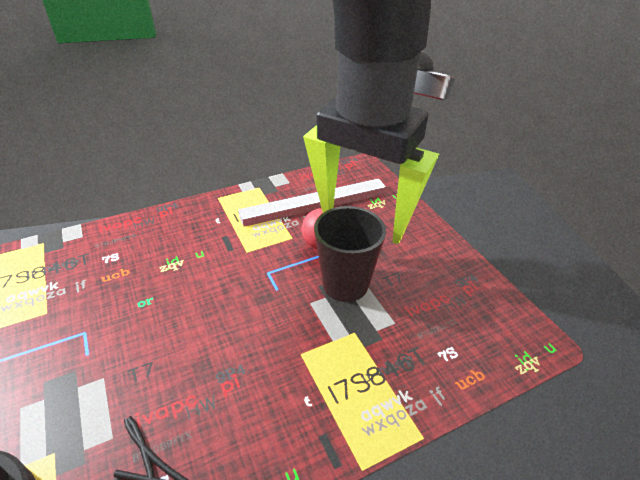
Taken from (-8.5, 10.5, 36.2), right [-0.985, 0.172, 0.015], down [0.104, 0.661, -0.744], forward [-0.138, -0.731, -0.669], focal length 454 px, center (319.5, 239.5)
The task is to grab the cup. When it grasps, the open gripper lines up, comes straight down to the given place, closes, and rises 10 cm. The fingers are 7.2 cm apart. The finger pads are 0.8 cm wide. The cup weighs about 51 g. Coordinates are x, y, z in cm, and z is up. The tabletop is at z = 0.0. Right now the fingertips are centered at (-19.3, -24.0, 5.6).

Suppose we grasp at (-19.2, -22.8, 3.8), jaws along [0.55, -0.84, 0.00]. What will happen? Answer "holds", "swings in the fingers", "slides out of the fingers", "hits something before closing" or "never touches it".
holds

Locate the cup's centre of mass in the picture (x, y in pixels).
(347, 259)
